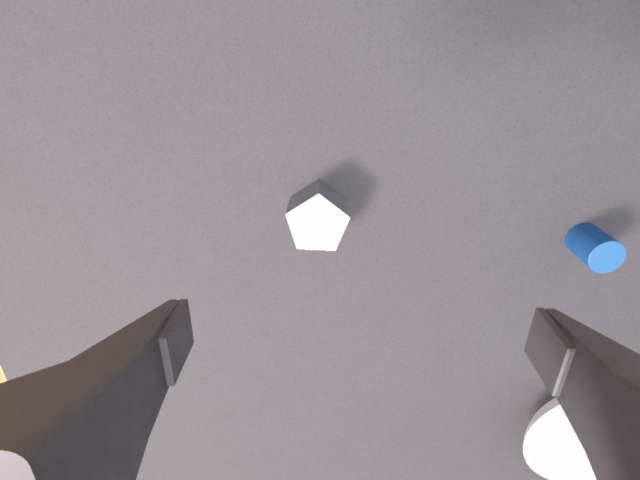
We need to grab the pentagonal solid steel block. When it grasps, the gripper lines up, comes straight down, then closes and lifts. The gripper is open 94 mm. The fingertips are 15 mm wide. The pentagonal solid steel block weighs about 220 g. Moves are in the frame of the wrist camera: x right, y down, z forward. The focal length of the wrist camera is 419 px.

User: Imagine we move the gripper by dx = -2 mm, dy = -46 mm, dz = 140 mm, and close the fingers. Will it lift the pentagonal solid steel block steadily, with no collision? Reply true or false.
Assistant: true
